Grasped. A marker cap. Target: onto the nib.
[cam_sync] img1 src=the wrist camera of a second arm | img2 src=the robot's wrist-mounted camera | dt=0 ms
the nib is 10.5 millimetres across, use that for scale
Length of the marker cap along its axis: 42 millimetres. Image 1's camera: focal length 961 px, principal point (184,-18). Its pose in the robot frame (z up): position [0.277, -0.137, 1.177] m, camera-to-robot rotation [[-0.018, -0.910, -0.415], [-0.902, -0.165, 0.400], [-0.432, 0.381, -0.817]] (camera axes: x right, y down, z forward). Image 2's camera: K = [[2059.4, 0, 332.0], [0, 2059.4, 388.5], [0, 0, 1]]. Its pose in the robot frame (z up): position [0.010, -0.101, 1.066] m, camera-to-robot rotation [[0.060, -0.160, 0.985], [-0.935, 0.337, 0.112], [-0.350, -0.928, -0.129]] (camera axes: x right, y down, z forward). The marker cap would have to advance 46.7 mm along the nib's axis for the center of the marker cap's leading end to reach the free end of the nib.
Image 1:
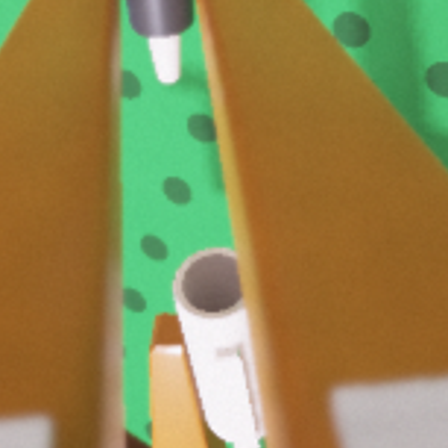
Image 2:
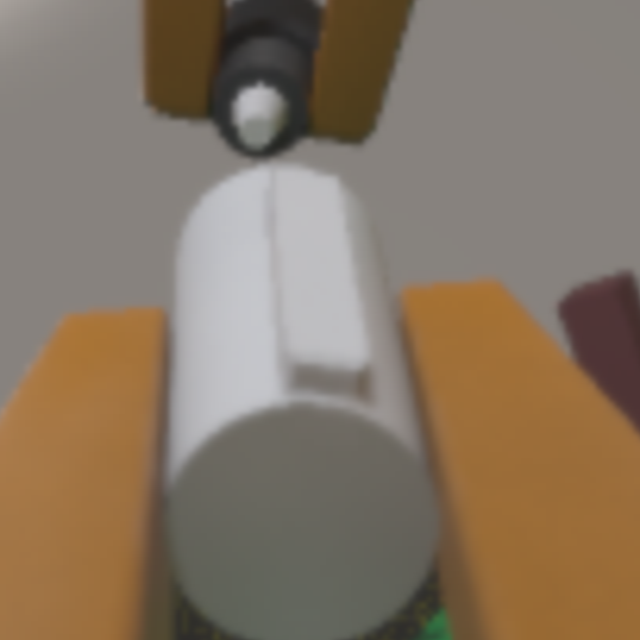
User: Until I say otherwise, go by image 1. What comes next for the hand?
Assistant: Swing the marker cap's tail end 4° left and 5° to the near side, pivoting on its leading end. Move the marker cap 3.6 mm left. Then push it straight on.

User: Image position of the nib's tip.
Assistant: (169,75)

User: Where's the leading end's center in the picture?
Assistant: (214,282)

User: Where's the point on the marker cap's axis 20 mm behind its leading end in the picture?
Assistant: (228,345)

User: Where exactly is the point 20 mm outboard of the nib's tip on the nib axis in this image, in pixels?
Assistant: (180,174)

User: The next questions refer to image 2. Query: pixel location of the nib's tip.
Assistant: (256,131)

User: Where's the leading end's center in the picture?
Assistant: (279,262)

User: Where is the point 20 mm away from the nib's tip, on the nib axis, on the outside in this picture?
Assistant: (246,175)

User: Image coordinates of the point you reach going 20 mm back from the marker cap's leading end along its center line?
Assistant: (288,368)

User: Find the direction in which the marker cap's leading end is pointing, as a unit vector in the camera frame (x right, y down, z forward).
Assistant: [-0.05, -0.40, 0.92]

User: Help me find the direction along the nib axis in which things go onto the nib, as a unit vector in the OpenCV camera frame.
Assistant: [0.00, -0.30, 0.95]

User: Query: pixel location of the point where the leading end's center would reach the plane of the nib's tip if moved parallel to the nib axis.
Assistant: (293,140)

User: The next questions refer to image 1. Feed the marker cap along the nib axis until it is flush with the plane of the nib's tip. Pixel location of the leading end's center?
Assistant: (193,71)

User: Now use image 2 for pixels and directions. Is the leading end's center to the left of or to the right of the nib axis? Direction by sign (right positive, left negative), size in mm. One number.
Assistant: 3.6

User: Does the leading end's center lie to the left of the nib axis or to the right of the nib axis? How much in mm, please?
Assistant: 3.6 mm right

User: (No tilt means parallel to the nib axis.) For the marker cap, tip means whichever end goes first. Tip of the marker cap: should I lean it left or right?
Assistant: Right.

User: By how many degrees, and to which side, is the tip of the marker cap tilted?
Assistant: 3° to the left
